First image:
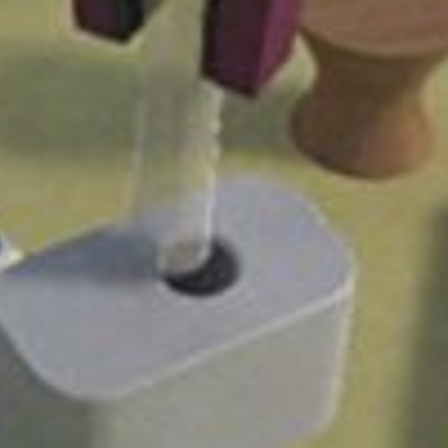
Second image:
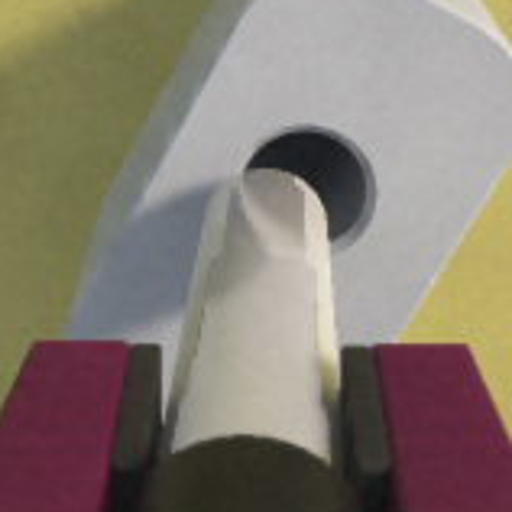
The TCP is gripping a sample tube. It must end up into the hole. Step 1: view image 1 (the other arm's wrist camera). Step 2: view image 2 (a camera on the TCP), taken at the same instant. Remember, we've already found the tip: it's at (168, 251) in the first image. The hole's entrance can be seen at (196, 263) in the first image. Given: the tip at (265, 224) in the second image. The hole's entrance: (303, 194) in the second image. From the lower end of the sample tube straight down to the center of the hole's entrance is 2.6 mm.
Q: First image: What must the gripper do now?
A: Tilt the sample tube's tail end 4.2 degrees closer to the camera, pivoting on its tip. Shift the sample tube 4.8 mm right. Then slide it straight in.
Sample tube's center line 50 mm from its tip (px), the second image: (250, 459)
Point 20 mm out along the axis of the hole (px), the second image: (310, 274)
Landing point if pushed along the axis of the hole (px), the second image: (265, 215)
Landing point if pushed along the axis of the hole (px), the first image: (168, 262)

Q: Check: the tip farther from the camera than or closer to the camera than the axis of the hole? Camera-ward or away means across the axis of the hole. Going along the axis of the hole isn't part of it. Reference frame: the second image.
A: Farther

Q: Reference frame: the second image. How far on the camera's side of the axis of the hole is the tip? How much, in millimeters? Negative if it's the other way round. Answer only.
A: -2.2
